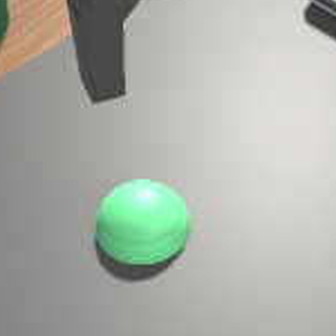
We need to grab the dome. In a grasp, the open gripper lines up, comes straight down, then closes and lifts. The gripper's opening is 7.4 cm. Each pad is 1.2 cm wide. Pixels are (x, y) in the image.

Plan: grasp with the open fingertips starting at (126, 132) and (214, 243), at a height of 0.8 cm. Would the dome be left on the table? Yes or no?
Yes
